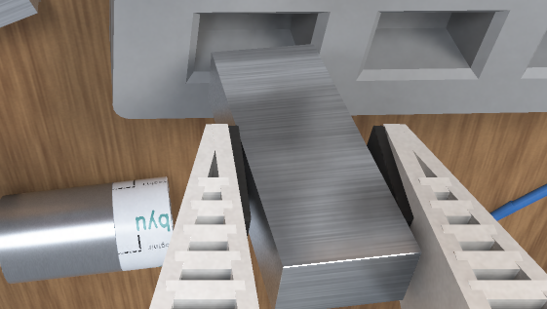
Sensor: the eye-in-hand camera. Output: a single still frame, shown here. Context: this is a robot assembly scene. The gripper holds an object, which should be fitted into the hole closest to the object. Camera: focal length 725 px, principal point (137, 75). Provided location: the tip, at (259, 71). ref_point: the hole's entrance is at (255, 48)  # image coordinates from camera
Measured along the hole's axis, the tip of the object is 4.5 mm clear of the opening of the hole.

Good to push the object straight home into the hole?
Not yet. Tilt the object's back end 4 degrees to the left, pivoting on its tip. Shift the object 2 mm toward the viewer. Then slide it straight in.
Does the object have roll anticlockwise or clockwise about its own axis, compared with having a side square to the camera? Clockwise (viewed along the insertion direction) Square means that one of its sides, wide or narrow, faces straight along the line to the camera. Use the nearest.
Clockwise
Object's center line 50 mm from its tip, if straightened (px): (317, 280)
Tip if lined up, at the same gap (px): (259, 62)
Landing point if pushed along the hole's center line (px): (255, 57)
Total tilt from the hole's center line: 5 degrees
